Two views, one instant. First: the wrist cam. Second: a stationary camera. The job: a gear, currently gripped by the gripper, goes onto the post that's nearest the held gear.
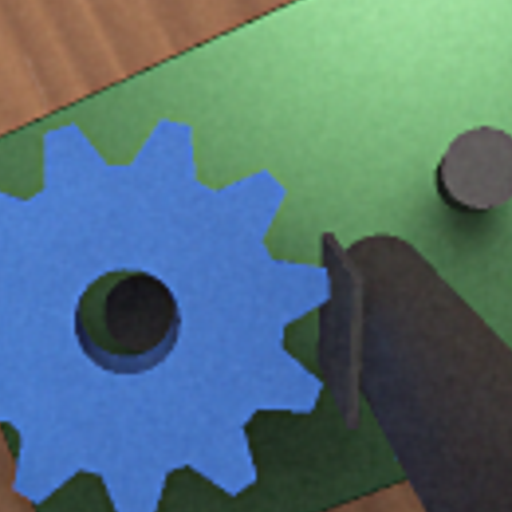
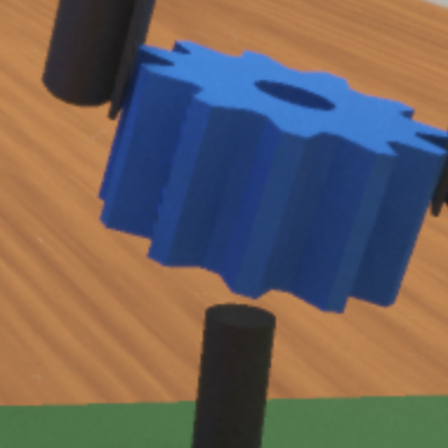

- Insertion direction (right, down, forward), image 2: [-0.08, 0.93, 0.35]
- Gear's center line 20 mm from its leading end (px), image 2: [289, 113]
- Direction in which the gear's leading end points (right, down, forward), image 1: [0.04, -0.05, 1.00]
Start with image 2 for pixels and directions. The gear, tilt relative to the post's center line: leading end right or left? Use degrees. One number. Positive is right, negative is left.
-10
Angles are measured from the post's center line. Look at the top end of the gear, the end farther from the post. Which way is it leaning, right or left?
Right
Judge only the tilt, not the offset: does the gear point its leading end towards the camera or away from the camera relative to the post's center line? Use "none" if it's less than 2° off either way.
none
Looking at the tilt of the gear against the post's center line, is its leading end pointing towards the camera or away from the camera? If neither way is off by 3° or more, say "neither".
neither
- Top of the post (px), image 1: [141, 312]
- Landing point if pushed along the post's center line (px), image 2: [240, 313]
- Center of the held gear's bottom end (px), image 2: [248, 244]
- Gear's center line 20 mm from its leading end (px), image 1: [127, 320]
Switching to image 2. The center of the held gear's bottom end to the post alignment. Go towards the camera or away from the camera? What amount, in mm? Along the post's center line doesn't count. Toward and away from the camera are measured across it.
Towards, 0.8 mm
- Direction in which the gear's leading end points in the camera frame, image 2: [-0.26, 0.89, 0.37]
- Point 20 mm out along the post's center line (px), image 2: [255, 182]
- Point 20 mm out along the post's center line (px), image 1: [113, 319]
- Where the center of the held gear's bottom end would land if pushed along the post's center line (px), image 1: [141, 306]
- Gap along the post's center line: 10.5 mm
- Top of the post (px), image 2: [240, 315]
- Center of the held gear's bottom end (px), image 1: [126, 310]
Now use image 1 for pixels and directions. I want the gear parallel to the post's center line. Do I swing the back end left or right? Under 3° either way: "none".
Left
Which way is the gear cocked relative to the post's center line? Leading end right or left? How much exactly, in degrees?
Left, 10°
